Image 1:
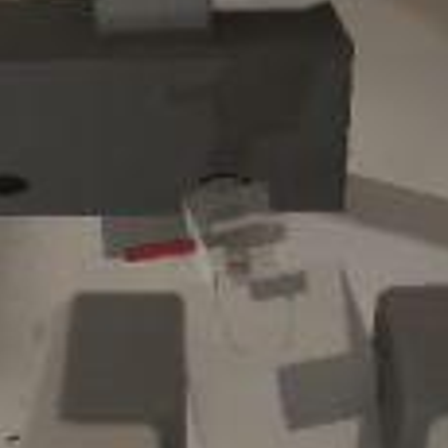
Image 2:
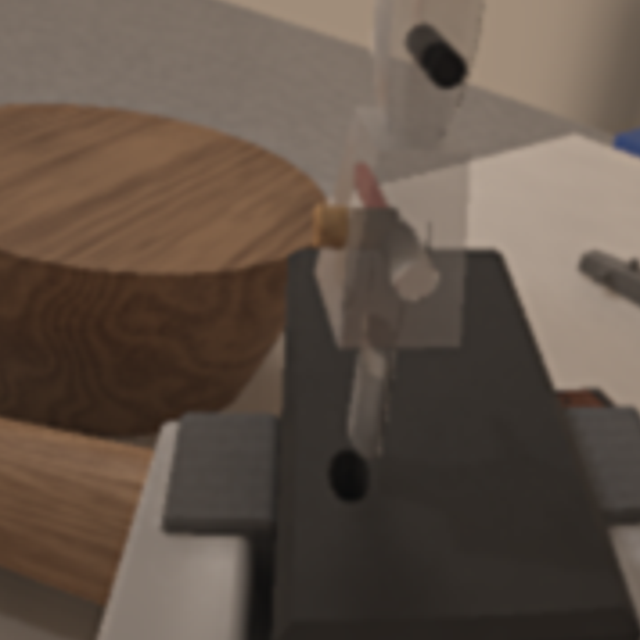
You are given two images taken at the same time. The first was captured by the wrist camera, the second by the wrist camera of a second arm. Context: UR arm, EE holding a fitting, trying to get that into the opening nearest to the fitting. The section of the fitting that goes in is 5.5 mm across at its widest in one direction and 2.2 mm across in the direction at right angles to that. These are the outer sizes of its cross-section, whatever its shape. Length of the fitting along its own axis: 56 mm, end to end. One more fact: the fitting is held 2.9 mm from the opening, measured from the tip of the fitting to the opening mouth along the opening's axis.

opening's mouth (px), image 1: [223, 183]
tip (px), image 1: [219, 186]
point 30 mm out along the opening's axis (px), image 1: [241, 309]
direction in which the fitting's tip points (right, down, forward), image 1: [-0.04, -0.24, 0.97]
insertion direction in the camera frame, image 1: [0.00, -0.33, 0.94]
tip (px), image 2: [364, 436]
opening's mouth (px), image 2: [349, 475]
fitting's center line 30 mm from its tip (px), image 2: [423, 37]
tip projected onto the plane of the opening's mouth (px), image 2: [363, 468]
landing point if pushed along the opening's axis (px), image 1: [217, 176]
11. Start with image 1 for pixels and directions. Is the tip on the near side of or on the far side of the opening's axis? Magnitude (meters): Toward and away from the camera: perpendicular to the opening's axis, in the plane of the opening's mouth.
near side, 0.0012 m
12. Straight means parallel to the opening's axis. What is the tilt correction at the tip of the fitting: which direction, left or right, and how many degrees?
Right, 3.3°
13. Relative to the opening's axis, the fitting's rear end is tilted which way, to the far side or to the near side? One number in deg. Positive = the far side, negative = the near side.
-4.9
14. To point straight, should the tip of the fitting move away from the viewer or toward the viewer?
toward
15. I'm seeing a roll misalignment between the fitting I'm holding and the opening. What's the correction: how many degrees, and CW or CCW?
8.7° CW
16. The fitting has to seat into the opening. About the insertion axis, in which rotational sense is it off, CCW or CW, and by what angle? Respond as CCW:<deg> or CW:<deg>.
CCW:8.7
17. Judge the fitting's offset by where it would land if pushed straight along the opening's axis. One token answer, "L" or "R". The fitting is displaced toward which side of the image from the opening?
L
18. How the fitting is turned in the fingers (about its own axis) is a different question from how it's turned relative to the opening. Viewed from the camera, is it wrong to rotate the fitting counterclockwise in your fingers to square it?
Yes
